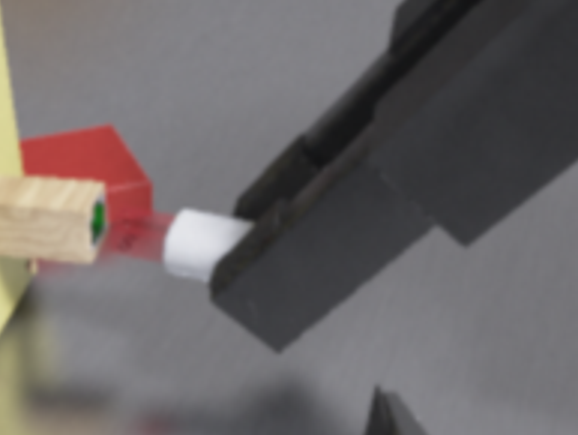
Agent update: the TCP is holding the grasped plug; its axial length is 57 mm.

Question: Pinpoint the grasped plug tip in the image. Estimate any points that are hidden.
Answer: [119, 229]
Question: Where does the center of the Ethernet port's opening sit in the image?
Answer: [97, 223]
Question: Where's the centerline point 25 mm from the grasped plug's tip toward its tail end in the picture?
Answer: [212, 248]
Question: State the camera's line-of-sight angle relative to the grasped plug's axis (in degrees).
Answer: 71.2°
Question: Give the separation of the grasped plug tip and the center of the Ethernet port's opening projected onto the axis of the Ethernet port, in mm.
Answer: 5.5 mm
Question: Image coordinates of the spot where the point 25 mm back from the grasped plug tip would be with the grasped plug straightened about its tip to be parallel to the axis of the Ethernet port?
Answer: [215, 237]
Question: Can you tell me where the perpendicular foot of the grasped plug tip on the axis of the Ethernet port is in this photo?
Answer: [118, 225]
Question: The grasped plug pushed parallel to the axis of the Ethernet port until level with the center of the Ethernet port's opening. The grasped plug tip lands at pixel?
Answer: [98, 227]
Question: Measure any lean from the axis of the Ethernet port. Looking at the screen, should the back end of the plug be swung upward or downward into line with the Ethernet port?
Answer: upward
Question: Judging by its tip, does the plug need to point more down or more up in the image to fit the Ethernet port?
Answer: down
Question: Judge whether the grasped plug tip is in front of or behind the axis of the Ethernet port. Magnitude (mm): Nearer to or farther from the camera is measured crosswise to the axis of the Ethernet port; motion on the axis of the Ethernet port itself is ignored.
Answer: Hard to tell from this view: probably between 3.0 mm in front and 9.0 mm behind. I'd look again from closer, or from another side.
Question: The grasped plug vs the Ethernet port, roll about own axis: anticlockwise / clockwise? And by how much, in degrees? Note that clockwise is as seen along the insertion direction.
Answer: Hard to tell from this view: probably between 8.0° clockwise and 22.0° anticlockwise. I'd look again from closer, or from another side.
